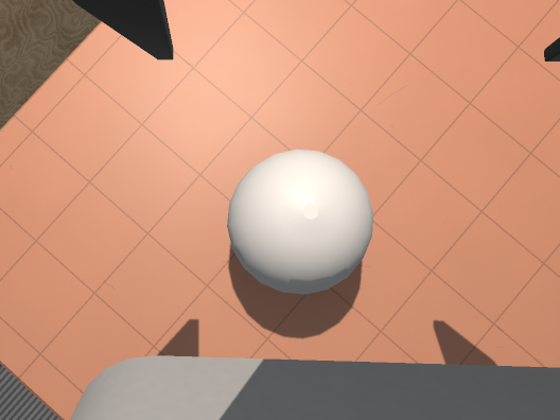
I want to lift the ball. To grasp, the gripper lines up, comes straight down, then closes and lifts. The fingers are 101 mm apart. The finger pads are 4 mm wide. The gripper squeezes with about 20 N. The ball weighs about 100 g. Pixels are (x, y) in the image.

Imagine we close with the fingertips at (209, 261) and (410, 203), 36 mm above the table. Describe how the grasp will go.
It's held firmly, and lifts cleanly.
